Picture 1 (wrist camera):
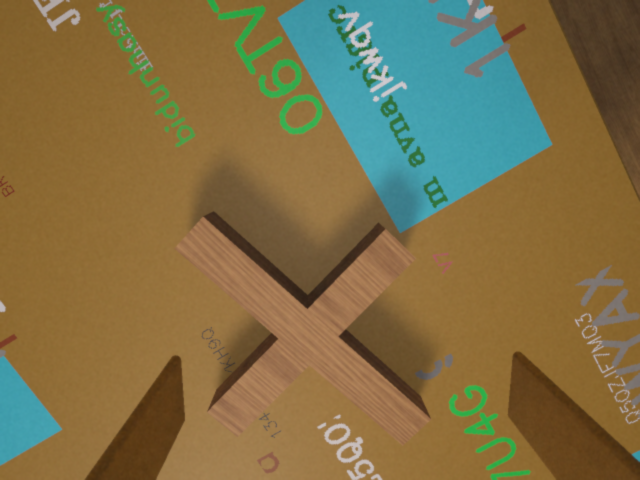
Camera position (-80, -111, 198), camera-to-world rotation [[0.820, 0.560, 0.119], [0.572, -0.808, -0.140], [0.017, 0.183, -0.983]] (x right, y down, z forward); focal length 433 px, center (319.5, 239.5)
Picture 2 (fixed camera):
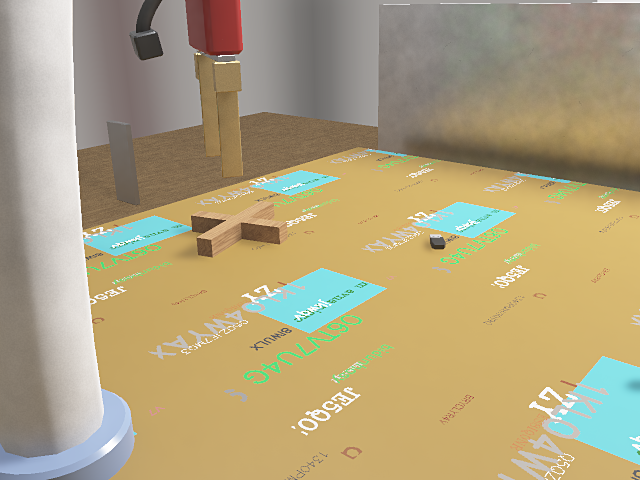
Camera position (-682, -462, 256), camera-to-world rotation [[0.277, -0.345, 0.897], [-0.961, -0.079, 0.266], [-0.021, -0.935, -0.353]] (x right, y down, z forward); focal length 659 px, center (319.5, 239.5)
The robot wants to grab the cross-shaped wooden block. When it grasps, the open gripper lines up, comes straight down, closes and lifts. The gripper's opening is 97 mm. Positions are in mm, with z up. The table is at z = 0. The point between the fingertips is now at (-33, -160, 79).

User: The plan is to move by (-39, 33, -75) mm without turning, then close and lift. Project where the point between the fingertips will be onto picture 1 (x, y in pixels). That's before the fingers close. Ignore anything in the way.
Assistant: (305, 199)

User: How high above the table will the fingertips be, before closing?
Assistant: 4 mm

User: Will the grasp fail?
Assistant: Yes
